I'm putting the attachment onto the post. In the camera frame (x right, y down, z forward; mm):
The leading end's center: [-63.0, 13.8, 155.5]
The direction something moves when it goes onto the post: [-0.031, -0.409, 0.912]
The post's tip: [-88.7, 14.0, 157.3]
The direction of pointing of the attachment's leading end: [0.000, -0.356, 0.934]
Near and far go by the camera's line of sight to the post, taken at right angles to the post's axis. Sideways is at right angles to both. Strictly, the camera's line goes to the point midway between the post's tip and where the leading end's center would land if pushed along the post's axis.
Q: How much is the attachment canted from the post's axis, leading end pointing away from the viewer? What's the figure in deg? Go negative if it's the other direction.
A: 1
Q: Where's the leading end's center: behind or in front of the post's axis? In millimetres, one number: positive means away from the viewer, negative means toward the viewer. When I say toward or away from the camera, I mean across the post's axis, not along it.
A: -18
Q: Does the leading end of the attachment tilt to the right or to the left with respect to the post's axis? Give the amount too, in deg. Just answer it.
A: 4° right
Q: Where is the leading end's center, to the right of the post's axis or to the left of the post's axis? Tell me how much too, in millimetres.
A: 18 mm right
